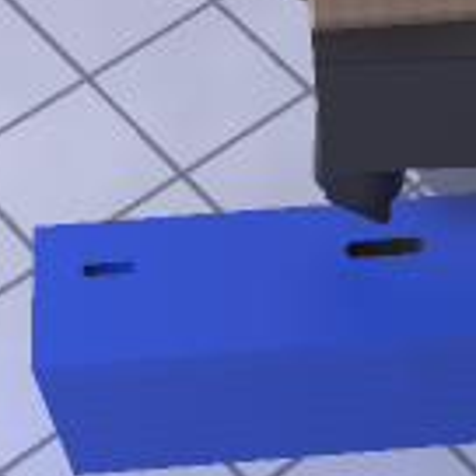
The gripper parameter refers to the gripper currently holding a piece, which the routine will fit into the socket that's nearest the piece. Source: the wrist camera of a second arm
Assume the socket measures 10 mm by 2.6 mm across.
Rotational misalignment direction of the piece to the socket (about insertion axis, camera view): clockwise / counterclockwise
clockwise

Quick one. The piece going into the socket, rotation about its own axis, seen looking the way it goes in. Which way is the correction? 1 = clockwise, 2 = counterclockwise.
2

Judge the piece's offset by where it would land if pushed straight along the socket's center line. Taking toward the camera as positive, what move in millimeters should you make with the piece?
2 mm

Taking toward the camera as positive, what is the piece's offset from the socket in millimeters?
-2 mm

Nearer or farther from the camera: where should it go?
nearer

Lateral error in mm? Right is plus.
-3 mm
